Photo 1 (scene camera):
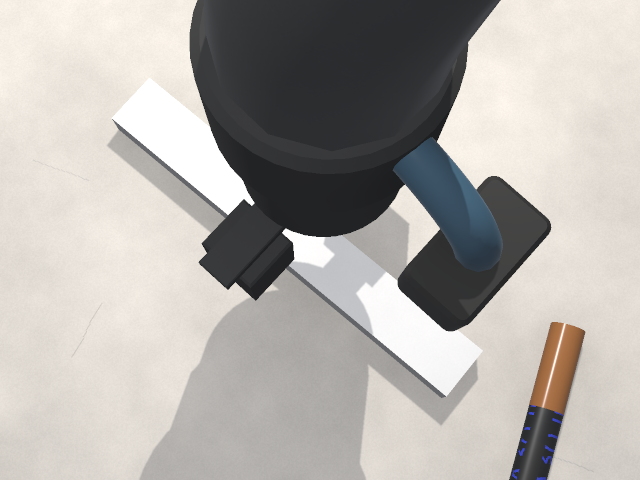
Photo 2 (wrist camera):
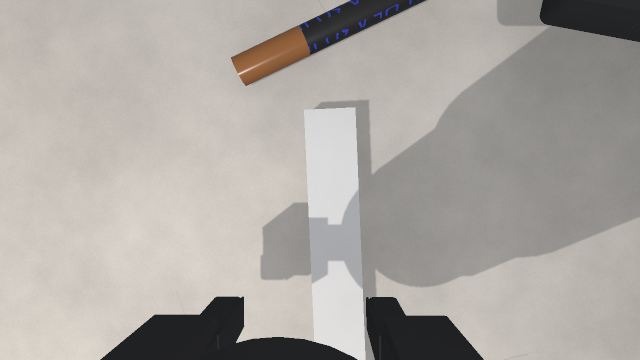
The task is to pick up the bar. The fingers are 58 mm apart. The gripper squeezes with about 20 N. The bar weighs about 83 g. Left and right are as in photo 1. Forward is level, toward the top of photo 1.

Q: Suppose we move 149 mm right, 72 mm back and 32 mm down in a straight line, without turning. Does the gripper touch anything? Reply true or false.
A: true
